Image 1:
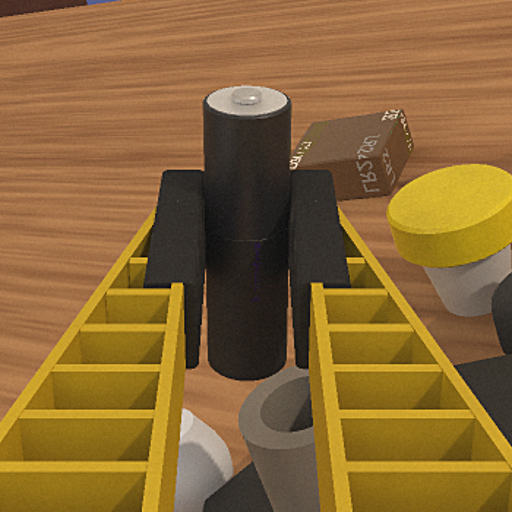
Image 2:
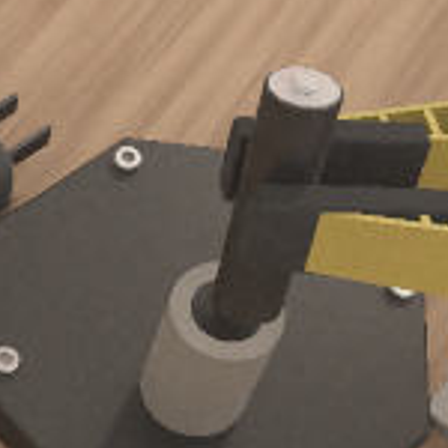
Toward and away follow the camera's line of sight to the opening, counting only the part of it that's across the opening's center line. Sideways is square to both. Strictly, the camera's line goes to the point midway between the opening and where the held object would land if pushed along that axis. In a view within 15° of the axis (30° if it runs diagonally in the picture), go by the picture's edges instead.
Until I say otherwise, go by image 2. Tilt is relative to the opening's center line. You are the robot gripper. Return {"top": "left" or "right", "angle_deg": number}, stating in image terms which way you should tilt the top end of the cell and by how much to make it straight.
{"top": "right", "angle_deg": 7.2}

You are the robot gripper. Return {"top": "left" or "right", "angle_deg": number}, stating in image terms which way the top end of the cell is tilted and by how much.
{"top": "left", "angle_deg": 7.2}

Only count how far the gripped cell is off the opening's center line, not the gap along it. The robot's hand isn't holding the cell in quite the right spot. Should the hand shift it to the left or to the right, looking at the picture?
It should shift it to the left.

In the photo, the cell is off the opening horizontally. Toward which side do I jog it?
The left side

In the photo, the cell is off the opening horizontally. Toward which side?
The right side

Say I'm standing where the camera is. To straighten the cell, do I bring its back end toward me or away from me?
Toward

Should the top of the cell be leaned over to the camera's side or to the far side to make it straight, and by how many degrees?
To the camera's side, 17.2 degrees.

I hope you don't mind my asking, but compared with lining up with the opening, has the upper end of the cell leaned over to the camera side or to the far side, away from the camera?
Far side

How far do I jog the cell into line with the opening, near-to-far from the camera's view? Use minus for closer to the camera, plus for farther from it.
+5.4 mm
